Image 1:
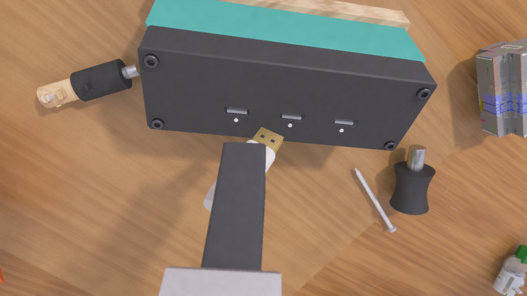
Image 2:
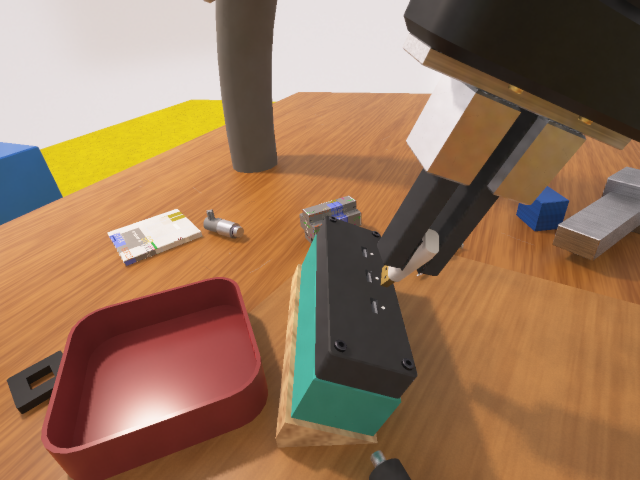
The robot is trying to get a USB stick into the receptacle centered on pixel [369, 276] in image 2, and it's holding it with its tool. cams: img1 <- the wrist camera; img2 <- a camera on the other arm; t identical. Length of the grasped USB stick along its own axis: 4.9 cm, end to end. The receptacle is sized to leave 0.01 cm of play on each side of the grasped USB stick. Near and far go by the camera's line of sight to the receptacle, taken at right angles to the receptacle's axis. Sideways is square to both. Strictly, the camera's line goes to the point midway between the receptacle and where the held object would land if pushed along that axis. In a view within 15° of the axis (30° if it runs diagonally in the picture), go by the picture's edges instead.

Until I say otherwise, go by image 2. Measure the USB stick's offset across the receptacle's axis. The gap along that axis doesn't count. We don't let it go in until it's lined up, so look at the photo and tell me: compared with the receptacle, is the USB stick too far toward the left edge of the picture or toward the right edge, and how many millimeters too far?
Toward the right edge, 8.3 mm
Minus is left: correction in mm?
-8.3 mm
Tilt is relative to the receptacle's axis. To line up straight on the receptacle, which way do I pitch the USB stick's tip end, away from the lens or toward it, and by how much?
Toward the lens, 25°
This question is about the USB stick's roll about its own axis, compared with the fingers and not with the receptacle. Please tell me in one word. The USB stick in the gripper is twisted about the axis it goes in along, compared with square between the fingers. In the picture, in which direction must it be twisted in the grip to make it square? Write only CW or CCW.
CCW
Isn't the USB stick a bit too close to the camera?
Yes
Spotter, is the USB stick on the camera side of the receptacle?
Yes
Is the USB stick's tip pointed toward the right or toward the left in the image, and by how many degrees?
Toward the left, 12°
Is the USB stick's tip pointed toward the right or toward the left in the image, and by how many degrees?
Toward the left, 12°
